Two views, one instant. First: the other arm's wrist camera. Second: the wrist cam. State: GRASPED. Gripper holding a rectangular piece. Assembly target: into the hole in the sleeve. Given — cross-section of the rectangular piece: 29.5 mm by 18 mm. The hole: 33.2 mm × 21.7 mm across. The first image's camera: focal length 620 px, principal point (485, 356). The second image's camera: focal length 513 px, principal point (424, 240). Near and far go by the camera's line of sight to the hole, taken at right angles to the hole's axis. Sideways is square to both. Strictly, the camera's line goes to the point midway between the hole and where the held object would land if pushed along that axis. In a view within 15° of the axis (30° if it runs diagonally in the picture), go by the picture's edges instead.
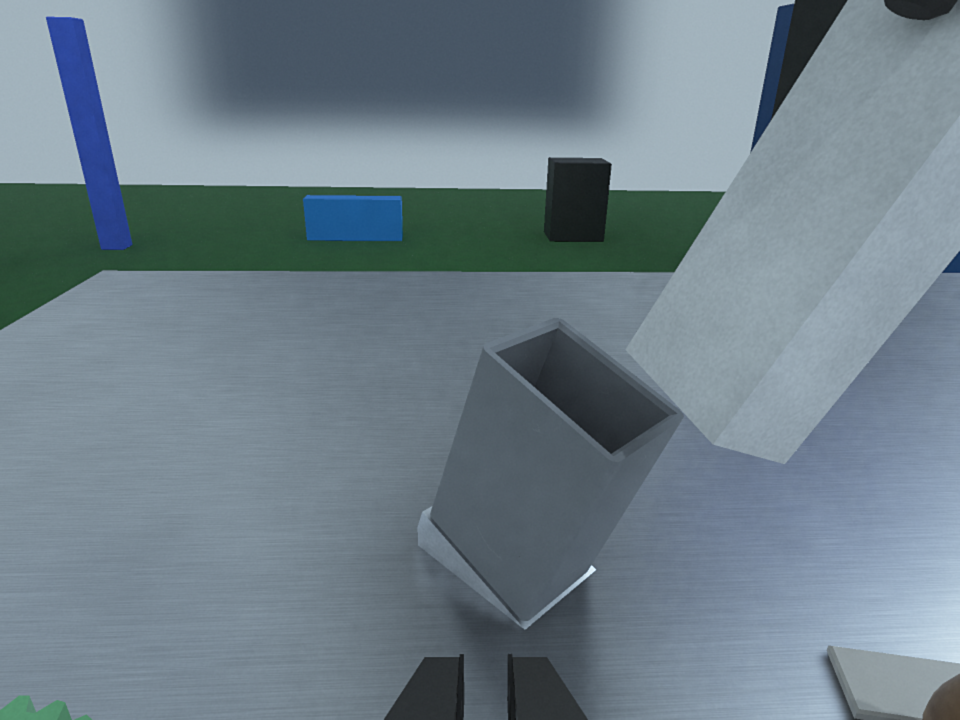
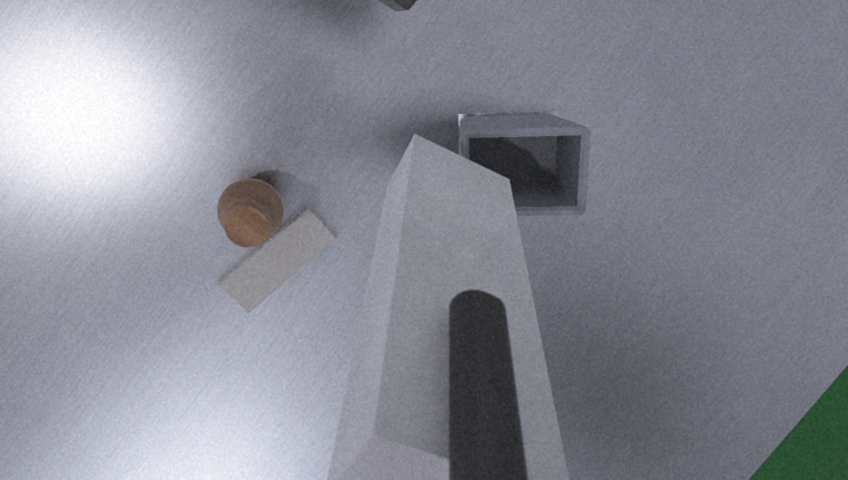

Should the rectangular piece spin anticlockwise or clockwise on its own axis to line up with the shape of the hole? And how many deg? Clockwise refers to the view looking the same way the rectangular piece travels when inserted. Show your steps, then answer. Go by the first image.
Across its leading end, its midline runs from (658, 361) to (750, 454)
Matched to the hole, that would run from (636, 356) to (770, 455)
So it's rolled about 29° clockwise
Final answer: 29° anticlockwise
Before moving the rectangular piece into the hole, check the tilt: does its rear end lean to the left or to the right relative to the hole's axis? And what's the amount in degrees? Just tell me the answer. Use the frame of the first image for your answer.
5° right
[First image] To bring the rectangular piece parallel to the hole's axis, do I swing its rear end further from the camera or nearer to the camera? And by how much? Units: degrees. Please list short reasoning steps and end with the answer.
If it were straight, the rectangular piece would be seen about 57° from end-on
It's seen about 75° from end-on
Its rear end leans 75 - 57 = 18° further from the camera, so its leading end points nearer to the camera
Final answer: 18° nearer
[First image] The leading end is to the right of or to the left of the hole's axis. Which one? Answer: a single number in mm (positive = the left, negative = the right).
-21.7
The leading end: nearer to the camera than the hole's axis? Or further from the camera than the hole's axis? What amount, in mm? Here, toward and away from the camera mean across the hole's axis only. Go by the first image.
7.5 mm nearer
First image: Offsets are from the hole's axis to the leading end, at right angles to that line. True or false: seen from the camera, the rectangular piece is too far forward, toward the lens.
True
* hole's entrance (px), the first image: (583, 380)
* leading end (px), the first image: (699, 403)
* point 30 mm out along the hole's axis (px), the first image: (638, 260)
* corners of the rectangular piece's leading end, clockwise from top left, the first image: (625, 349), (689, 371), (784, 464), (712, 444)
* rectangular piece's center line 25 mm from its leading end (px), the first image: (783, 285)
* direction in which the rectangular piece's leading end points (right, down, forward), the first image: [-0.44, 0.82, 0.37]
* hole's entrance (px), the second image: (524, 173)
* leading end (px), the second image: (447, 182)
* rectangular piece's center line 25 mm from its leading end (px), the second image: (447, 232)
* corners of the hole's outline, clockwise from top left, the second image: (469, 138), (581, 135), (577, 207), (469, 208)
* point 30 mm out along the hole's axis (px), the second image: (538, 194)
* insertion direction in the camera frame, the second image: [0.07, -0.30, 0.95]
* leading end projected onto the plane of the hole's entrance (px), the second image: (448, 174)
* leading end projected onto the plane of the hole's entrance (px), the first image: (669, 451)
